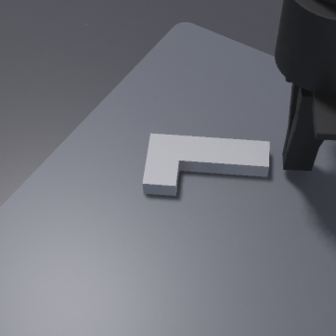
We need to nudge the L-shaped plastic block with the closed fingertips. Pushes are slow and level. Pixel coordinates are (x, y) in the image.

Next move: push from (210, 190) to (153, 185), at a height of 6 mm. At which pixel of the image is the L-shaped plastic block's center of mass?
(198, 159)

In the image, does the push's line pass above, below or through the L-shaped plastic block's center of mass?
Below it

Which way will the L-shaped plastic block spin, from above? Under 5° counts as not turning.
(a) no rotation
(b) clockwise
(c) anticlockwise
b
